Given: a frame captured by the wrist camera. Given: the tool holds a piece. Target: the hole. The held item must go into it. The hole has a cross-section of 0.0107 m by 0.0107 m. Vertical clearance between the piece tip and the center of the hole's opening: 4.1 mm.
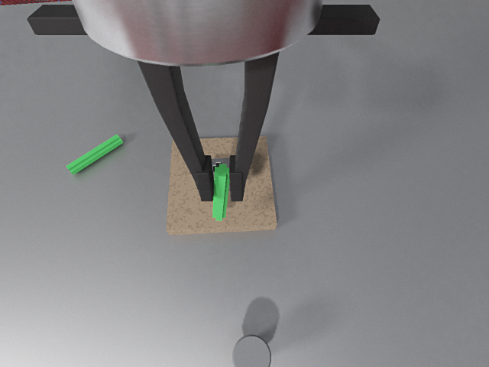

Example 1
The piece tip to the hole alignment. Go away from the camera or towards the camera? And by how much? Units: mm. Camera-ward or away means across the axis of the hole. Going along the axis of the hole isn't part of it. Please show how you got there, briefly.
Tip at [219, 215], hole at [219, 168]
Gap along the axis ≈ 4.1 mm
Pushed straight in, it lands at [219, 217]
Its miss has a component of 48.5 px towards the camera
Scale that way ≈ 1.13 px/mm
Offset = 48.5 / 1.13 = 42.9 mm
So: 42.9 mm away
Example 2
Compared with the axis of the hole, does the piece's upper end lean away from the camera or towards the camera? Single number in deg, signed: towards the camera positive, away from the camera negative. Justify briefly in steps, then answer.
If it were straight, the piece would be seen about 22° from end-on
It's seen about 30° from end-on
Its upper end leans 30 - 22 = 8° away from the camera, so its tip points towards the camera
So: -8
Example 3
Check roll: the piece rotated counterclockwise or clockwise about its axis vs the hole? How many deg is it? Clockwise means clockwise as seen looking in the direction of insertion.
4° clockwise
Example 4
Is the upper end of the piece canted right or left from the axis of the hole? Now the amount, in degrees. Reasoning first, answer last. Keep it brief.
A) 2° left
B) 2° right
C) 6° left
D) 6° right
Tip at [219, 215]
50 mm back along its center line: [222, 173]
If it were straight, that would be at [214, 183]
The difference has a component of 9.5 px right
At about 1.69 px/mm, that's 9.5 / 1.69 = 5.6 mm
Its upper end leans asin(5.6 / 50) = 6° that way, so its tip points left
So: D
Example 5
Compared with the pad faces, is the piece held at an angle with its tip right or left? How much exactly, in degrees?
6° left
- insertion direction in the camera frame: [-0.02, 0.47, 0.88]
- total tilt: 10°
